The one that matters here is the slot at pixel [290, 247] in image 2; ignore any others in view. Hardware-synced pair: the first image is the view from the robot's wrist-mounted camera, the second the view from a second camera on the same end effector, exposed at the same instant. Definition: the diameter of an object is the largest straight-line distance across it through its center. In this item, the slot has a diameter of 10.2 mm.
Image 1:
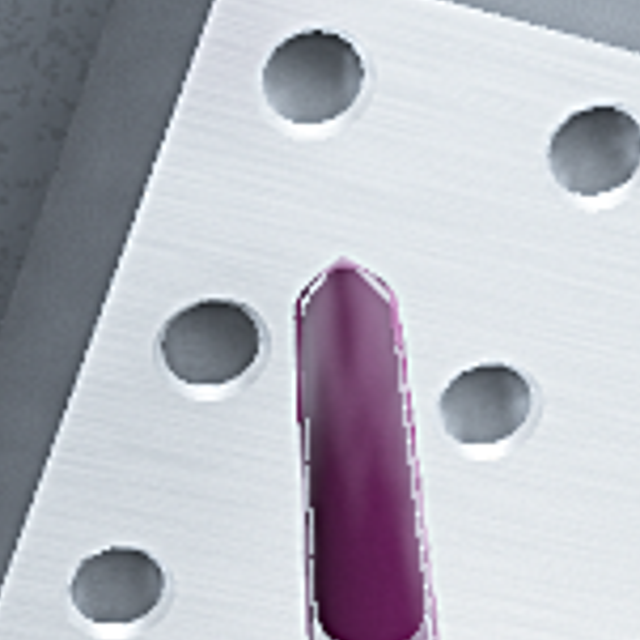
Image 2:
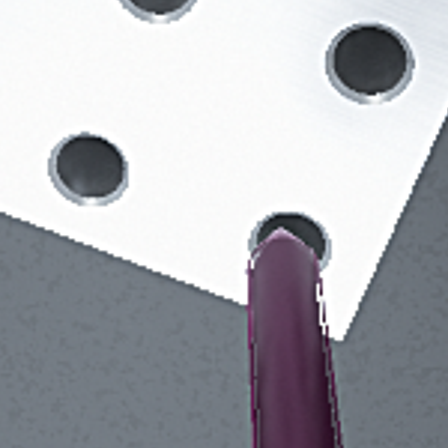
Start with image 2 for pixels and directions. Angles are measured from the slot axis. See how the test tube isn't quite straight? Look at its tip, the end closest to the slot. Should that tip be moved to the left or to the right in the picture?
Right
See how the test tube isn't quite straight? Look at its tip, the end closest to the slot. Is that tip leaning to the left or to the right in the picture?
Left
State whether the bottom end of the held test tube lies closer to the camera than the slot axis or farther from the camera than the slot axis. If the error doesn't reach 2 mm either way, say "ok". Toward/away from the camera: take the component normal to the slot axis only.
closer
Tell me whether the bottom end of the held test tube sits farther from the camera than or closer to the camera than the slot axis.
closer
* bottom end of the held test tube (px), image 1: (342, 267)
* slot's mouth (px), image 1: (314, 83)
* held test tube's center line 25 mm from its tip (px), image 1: (355, 417)
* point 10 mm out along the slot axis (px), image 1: (333, 128)
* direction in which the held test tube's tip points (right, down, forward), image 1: [0.00, -0.40, 0.92]
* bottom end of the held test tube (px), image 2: (280, 236)
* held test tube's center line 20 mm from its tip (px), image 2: (287, 319)
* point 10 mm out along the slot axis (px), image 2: (282, 282)
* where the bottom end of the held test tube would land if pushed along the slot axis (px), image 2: (292, 179)
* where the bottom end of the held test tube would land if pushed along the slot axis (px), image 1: (311, 182)
